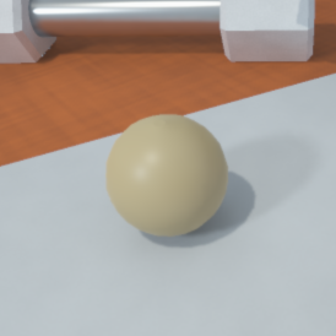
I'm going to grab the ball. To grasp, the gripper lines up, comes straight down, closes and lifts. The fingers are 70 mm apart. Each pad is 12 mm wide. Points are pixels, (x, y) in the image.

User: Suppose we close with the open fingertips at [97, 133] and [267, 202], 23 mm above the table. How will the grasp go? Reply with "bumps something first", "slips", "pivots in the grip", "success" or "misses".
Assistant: success
